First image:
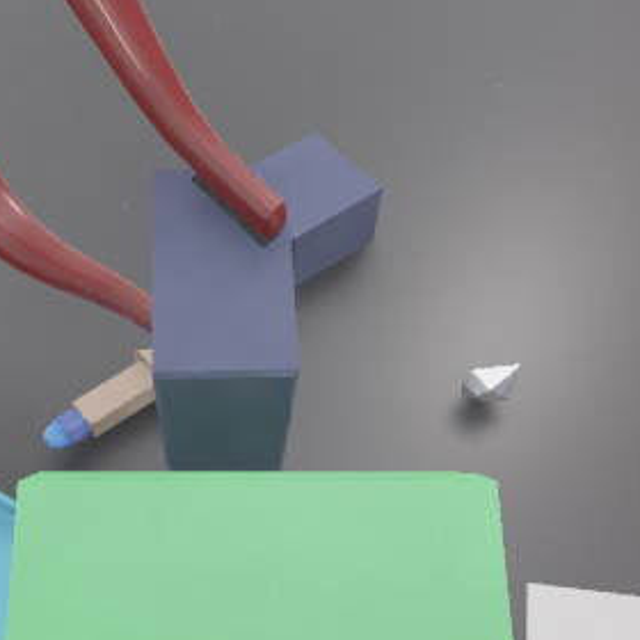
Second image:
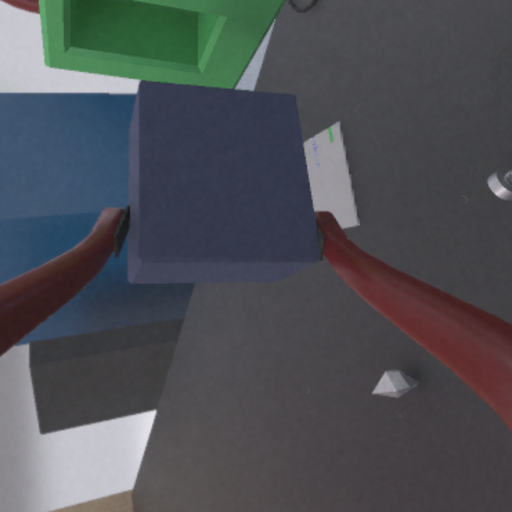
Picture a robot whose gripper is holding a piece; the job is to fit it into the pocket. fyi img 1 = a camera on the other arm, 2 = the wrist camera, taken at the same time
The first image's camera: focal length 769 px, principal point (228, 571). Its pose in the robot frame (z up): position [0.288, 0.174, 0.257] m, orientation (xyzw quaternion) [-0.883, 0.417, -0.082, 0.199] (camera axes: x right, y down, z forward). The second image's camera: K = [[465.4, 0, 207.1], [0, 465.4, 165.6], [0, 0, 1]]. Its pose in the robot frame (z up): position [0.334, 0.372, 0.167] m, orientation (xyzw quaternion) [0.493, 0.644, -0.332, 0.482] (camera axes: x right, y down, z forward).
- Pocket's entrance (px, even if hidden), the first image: (272, 540)
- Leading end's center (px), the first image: (225, 433)
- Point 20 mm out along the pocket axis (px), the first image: (271, 436)
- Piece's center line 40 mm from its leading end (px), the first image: (220, 278)
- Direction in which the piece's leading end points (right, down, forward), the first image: [0.03, 0.95, -0.31]
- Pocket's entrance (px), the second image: (141, 36)
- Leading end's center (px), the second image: (208, 110)
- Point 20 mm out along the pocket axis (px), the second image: (138, 86)
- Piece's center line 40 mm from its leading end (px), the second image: (217, 237)
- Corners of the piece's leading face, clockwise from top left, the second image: (142, 80), (290, 94), (261, 134), (132, 126)
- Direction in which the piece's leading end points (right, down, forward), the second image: [-0.06, -0.91, 0.41]
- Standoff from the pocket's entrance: 31 mm
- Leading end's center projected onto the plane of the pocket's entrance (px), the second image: (207, 30)
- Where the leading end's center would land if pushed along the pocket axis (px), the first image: (224, 572)
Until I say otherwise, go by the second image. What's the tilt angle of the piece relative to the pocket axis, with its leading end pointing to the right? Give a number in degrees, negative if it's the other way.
-2.8
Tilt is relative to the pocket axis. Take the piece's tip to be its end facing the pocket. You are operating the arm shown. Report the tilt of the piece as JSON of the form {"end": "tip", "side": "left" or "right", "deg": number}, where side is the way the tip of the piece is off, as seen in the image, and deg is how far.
{"end": "tip", "side": "left", "deg": 2.8}
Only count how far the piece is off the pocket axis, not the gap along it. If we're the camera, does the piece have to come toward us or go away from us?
away from us
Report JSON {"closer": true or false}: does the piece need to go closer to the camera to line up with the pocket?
{"closer": false}
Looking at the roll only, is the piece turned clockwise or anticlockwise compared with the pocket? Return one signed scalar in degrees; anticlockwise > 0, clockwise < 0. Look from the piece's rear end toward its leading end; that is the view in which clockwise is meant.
0.7
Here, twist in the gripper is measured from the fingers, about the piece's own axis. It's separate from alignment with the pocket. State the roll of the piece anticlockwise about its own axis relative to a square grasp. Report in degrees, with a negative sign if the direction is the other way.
-13.5
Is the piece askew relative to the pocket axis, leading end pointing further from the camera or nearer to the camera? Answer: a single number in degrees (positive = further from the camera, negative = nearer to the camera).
1.2
